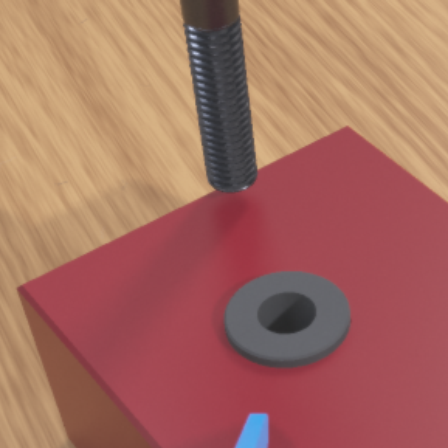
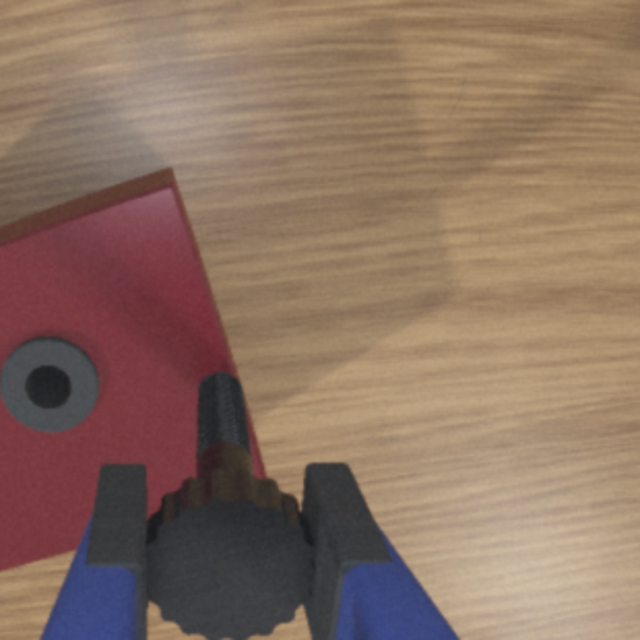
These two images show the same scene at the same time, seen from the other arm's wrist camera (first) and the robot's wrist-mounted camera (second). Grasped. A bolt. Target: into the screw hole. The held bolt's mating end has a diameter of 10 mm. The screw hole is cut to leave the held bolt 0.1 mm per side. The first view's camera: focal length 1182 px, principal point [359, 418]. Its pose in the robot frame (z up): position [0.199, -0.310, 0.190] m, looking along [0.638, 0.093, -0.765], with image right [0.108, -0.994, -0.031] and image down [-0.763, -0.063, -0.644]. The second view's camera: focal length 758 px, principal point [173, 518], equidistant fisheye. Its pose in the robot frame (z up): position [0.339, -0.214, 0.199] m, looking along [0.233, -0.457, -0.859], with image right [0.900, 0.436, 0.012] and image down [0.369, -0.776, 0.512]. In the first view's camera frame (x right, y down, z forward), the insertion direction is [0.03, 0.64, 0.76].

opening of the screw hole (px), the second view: [48, 387]
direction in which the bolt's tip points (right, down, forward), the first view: [0.02, 0.61, 0.79]
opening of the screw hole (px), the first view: [286, 312]
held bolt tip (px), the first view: [232, 176]
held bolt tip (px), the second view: [220, 392]
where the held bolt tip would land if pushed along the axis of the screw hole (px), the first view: [233, 184]
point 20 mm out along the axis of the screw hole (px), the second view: [34, 424]
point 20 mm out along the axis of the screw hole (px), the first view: [277, 223]
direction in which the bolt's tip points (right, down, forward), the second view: [0.04, -0.51, 0.86]
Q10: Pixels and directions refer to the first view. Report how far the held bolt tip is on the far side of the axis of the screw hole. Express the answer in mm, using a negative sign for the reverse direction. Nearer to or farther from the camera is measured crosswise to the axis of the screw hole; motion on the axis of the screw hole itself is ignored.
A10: 36.5
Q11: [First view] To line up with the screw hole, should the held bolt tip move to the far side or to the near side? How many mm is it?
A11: 36.5 mm to the near side
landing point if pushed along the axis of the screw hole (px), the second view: [220, 389]
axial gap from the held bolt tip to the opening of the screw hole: 1.7 mm
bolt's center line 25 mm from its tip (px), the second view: [223, 441]
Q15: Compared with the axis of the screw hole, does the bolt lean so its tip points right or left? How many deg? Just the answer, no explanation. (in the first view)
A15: 0°
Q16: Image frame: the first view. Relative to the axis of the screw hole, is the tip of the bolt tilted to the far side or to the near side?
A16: far side
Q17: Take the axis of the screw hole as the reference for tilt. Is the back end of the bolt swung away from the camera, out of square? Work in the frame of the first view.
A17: No
